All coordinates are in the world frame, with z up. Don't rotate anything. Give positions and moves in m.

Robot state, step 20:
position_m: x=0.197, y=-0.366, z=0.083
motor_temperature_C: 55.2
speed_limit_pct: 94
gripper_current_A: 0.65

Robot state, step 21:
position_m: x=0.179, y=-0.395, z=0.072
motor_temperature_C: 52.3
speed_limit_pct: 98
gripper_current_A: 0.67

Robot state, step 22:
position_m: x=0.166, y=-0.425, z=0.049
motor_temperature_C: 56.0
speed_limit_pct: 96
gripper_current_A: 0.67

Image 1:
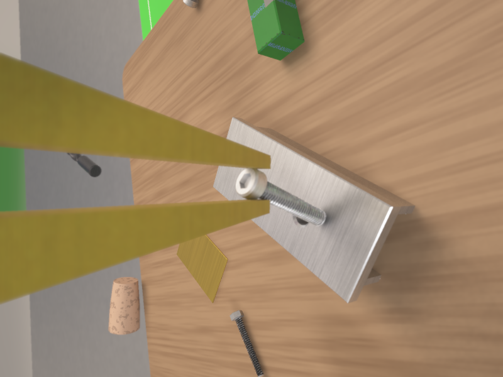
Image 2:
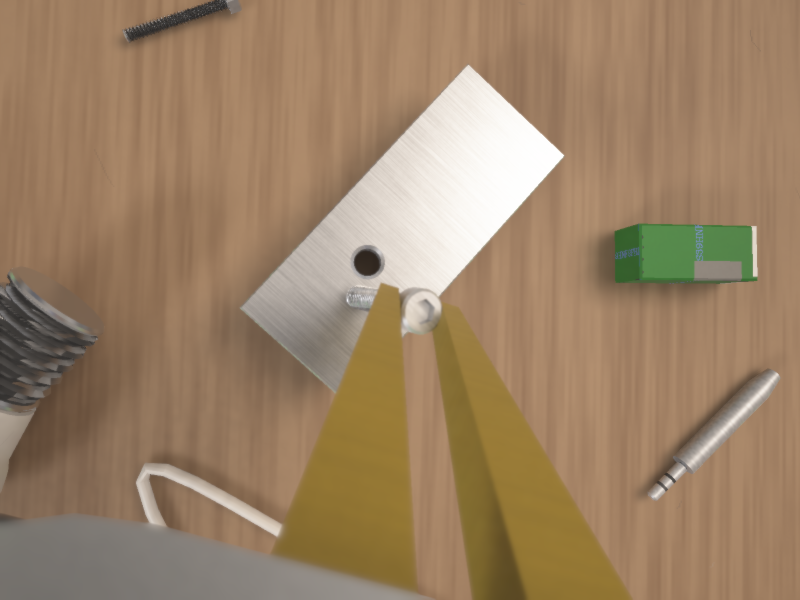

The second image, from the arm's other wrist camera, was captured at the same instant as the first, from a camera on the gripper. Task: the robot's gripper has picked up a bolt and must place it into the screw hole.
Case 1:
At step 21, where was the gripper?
x=0.179, y=-0.395, z=0.072
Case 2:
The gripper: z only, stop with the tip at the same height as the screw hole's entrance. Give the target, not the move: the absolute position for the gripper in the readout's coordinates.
x=0.166, y=-0.425, z=0.048
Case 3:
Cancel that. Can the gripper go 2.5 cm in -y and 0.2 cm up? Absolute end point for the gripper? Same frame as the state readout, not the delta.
x=0.166, y=-0.450, z=0.051
